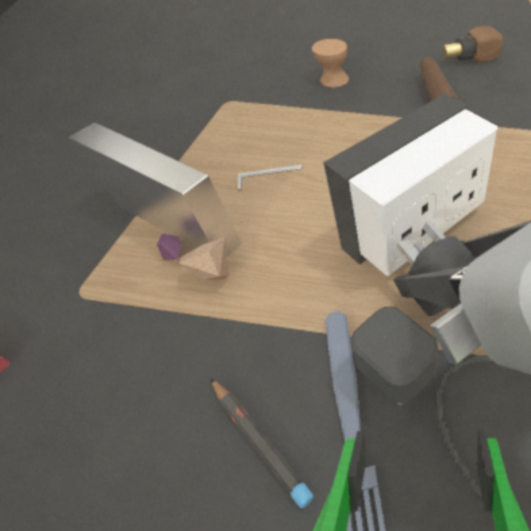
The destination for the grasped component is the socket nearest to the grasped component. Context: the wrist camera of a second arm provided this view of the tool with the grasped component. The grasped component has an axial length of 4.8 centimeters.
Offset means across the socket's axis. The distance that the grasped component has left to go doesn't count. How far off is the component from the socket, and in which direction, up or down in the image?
8 mm down
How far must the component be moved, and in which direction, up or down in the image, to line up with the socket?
8 mm up
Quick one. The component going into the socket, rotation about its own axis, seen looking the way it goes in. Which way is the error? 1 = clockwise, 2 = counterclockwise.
1
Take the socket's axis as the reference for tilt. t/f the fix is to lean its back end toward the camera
true
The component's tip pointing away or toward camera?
toward
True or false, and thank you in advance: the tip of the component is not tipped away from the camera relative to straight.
True
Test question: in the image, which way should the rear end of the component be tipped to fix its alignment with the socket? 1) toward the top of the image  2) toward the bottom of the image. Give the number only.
1
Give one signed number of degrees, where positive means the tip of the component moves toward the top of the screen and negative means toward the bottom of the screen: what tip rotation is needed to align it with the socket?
-11.1
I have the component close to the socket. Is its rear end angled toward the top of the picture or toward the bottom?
Bottom
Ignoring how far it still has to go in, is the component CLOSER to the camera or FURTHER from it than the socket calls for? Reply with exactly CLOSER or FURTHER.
CLOSER
